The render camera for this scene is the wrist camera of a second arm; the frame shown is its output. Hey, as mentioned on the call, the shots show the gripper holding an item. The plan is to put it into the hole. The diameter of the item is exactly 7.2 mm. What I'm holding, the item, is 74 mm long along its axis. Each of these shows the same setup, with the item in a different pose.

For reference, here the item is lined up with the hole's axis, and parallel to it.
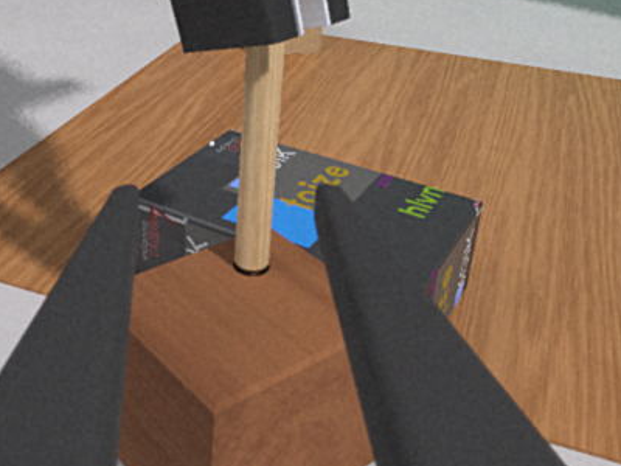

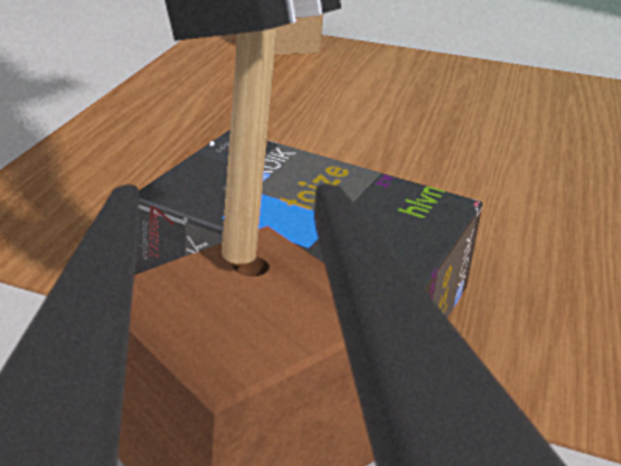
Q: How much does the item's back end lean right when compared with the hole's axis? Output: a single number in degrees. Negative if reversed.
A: 1

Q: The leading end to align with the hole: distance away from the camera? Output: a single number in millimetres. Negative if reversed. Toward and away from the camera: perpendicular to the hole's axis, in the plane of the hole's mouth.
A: 1

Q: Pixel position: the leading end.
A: (238, 259)

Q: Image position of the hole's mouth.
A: (251, 266)

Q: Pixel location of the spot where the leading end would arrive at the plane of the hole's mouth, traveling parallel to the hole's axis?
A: (237, 268)

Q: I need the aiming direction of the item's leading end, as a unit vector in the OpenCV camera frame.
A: [-0.05, 0.91, 0.40]

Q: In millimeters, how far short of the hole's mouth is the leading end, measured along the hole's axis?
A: 2 mm

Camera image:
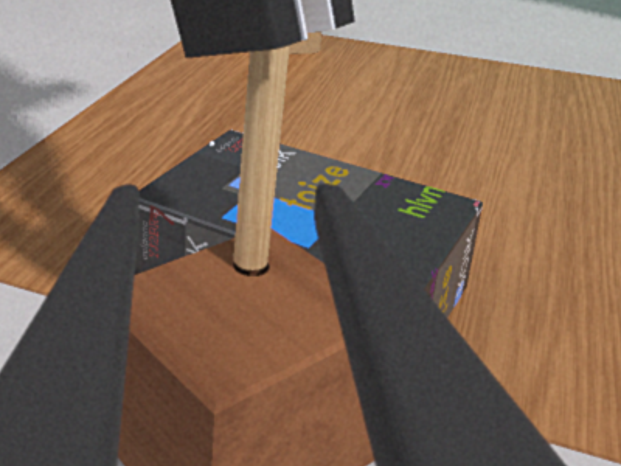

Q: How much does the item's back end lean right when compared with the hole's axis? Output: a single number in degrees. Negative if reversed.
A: 1

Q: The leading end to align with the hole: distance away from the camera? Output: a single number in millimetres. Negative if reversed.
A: 0

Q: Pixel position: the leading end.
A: (250, 264)

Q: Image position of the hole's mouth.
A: (251, 266)

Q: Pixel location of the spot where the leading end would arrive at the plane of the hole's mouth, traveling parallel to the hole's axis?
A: (250, 265)

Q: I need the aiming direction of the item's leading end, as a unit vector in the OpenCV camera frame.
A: [-0.04, 0.88, 0.47]

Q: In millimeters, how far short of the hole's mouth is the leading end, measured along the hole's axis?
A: 0 mm

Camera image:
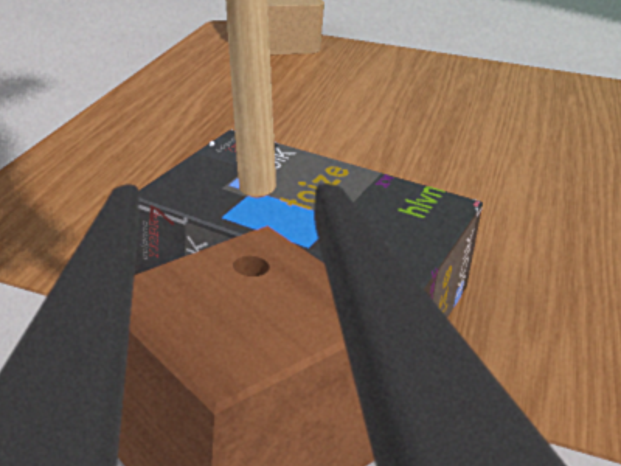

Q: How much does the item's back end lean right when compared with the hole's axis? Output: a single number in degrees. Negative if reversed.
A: -6

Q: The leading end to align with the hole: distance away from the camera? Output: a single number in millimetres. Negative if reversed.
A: 5

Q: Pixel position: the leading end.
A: (257, 191)

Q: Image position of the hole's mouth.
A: (251, 266)

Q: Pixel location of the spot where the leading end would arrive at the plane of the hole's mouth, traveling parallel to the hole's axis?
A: (251, 280)

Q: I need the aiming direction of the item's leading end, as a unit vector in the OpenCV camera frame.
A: [0.09, 0.86, 0.50]

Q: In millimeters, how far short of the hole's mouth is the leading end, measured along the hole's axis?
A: 21 mm

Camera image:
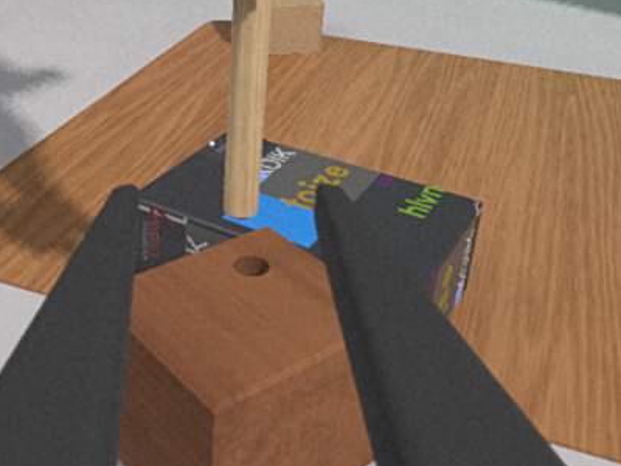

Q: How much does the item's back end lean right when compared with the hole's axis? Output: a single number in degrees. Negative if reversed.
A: 0

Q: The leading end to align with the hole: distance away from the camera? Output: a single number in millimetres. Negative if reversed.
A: -2

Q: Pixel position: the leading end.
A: (240, 214)

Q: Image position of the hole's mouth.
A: (251, 266)

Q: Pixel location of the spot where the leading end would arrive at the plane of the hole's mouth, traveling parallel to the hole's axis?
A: (237, 259)

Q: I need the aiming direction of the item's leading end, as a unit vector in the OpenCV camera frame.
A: [-0.03, 0.91, 0.42]

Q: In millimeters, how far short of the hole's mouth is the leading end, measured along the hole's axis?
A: 11 mm

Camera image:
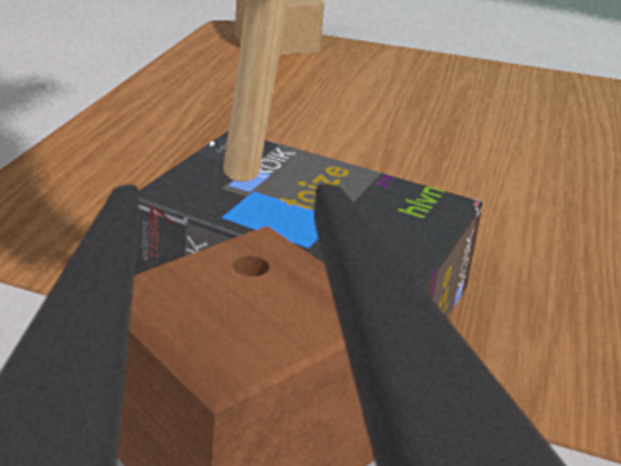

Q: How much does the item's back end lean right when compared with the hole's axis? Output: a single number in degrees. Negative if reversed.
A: 5

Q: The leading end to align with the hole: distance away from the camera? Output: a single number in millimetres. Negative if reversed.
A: 1

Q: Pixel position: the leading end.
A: (240, 175)

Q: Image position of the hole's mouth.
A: (251, 266)

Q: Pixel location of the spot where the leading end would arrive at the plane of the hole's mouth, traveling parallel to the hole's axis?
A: (235, 267)

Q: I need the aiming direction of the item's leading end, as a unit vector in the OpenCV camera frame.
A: [-0.09, 0.82, 0.56]

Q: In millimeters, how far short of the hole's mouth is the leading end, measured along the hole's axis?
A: 22 mm

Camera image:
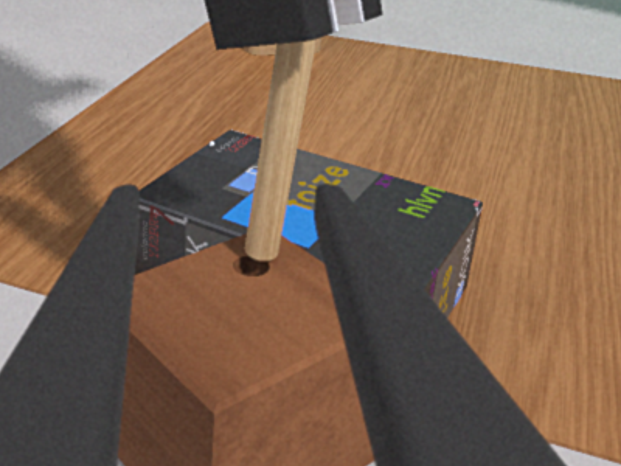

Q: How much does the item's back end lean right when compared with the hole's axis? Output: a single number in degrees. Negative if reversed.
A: 5

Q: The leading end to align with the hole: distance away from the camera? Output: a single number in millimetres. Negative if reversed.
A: -3

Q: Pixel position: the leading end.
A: (260, 255)

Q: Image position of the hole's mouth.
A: (251, 266)

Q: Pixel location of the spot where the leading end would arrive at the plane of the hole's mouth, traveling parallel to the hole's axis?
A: (260, 258)

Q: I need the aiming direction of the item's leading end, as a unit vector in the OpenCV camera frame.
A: [-0.10, 0.88, 0.46]

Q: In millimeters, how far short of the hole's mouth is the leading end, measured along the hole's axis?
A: 1 mm

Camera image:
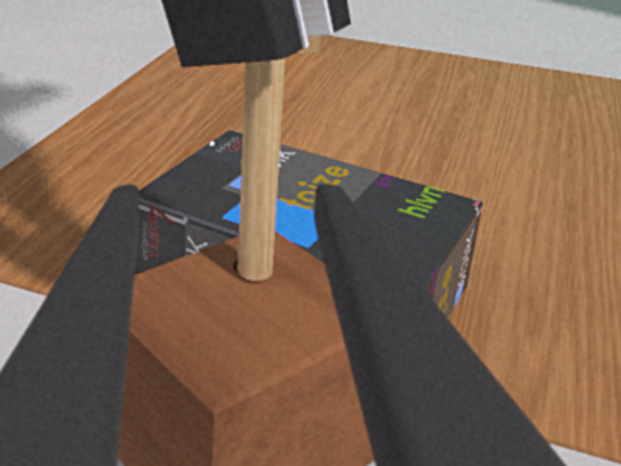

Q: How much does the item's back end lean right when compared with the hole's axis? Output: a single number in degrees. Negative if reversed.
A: -1

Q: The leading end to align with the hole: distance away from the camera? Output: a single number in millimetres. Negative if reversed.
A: 4

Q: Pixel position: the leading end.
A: (254, 274)

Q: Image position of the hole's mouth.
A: (251, 266)

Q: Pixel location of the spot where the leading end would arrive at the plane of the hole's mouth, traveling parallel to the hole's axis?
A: (254, 275)

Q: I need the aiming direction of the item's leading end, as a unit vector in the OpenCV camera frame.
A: [-0.01, 0.89, 0.46]

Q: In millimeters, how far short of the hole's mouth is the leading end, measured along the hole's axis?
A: 0 mm
